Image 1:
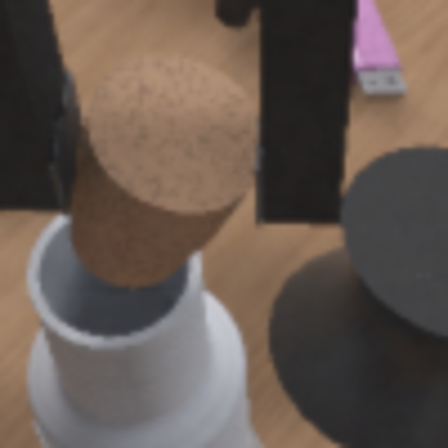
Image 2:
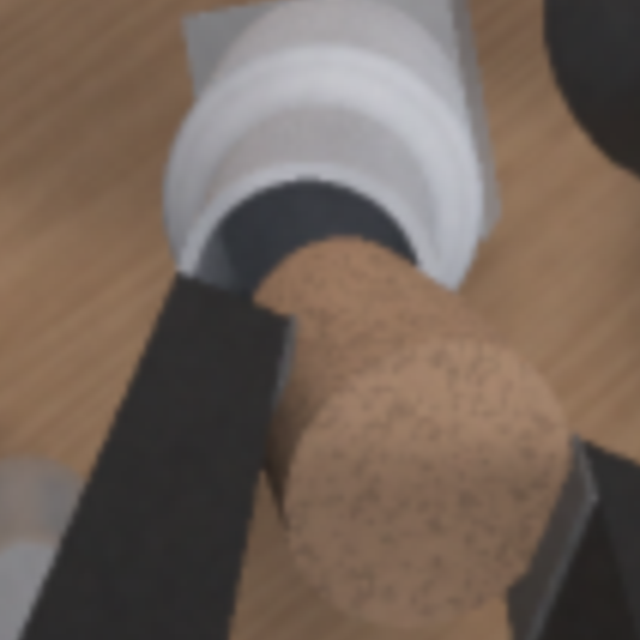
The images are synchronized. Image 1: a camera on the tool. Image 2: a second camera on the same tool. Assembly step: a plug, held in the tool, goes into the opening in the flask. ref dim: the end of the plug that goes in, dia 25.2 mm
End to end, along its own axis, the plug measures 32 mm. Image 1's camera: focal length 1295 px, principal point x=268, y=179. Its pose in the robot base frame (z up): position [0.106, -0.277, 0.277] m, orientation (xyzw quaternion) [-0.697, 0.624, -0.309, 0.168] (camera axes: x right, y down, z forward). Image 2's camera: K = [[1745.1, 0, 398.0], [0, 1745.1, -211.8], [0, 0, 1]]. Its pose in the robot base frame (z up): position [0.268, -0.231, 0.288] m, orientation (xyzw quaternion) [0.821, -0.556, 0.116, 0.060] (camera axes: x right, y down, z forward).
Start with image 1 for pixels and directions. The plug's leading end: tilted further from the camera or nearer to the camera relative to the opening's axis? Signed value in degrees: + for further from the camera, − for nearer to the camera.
6
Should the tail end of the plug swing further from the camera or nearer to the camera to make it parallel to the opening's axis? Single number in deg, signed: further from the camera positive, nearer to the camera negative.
6
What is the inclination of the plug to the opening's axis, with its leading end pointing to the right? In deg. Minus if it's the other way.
-18
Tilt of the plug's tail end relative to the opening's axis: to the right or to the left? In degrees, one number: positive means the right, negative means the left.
18
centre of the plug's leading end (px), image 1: x=128, y=233
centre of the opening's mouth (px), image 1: x=114, y=268
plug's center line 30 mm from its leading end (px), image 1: x=174, y=139
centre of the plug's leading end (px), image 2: x=335, y=328
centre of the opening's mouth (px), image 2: x=307, y=294
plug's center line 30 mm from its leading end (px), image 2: x=423, y=471
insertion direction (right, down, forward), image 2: [0.00, -0.01, 1.00]
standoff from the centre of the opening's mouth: 10.8 mm
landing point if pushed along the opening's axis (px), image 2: x=338, y=297
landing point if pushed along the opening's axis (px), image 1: x=134, y=264
